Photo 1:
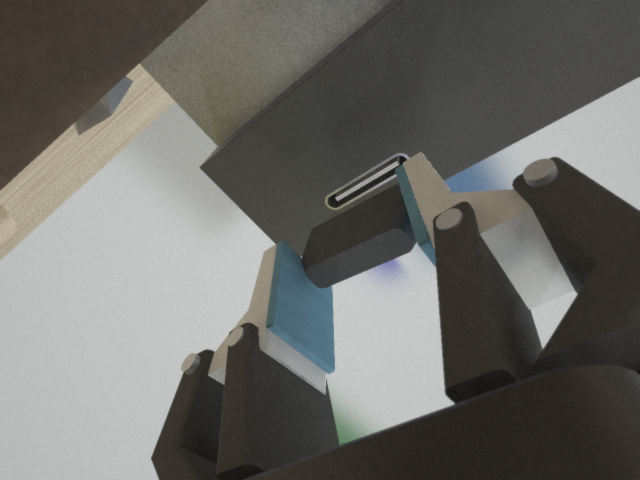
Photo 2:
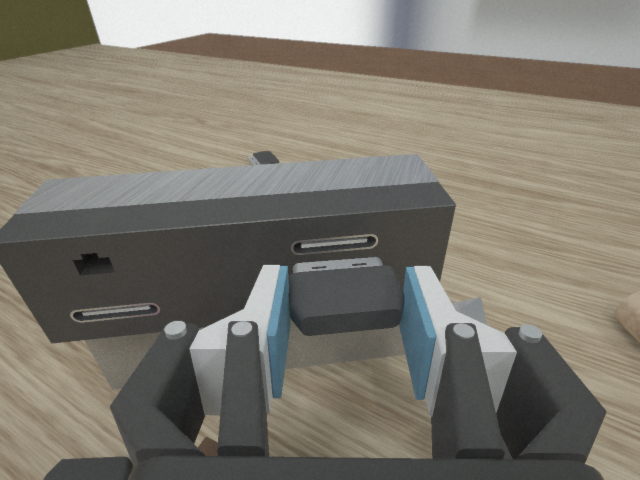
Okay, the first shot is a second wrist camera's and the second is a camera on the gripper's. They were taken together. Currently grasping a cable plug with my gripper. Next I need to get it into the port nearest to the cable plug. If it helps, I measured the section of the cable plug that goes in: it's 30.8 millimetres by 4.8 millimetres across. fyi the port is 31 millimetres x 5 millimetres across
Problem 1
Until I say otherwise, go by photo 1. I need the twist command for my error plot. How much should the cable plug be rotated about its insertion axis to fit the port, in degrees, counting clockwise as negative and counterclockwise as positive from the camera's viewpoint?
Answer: 1.5°

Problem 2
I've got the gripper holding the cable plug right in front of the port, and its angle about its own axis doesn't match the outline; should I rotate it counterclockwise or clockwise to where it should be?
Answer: Rotate it 1.5° counterclockwise.

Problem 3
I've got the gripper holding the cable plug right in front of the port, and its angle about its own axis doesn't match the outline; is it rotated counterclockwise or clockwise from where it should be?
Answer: It's rotated 1.5° clockwise from where it should be.

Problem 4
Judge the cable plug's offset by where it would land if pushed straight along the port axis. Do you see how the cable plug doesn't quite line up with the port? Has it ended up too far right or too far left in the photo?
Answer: It's ended up too far right.

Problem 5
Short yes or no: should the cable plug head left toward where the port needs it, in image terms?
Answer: Yes
